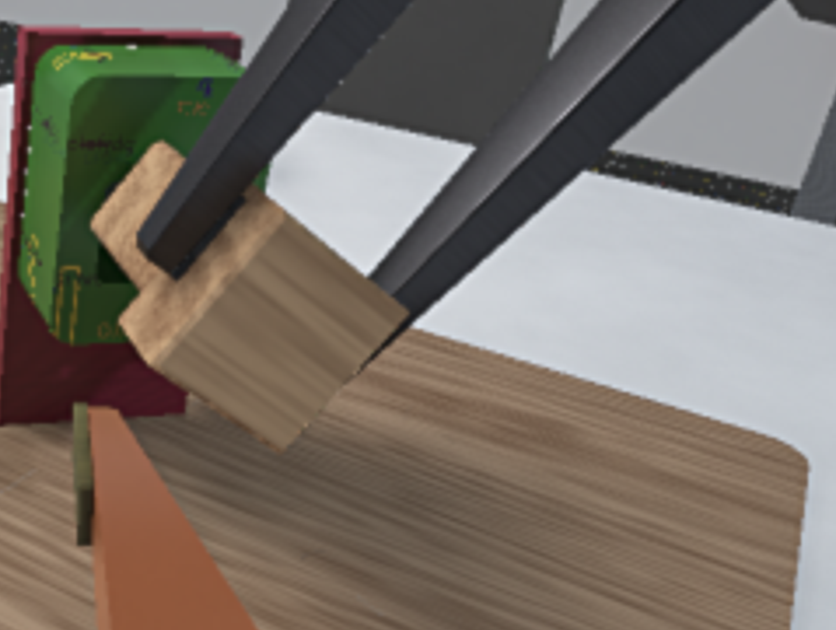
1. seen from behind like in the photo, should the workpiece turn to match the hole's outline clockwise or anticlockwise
anticlockwise
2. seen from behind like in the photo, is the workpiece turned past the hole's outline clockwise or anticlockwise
clockwise
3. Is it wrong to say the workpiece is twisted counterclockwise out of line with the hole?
Yes
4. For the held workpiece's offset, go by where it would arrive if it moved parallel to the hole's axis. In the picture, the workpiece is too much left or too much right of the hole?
Too much left
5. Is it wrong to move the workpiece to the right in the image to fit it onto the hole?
No
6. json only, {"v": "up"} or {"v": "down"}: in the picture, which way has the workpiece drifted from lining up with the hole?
{"v": "up"}
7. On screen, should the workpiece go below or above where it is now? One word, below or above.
below
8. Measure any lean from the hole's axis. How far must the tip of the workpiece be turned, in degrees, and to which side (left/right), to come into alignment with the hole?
2 degrees, left
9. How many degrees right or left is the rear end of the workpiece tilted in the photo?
2° left.
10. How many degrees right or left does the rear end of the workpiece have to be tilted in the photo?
2° right.
